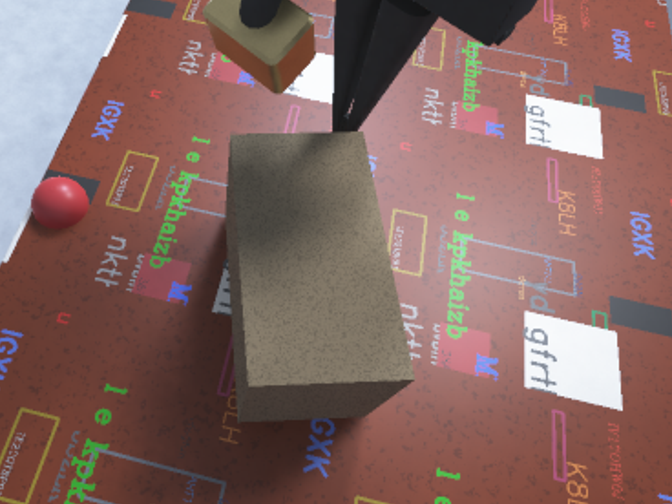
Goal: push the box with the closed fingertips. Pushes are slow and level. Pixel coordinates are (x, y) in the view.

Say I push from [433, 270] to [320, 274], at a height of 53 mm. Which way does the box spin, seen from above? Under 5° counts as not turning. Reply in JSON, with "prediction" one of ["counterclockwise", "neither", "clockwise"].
{"prediction": "neither"}
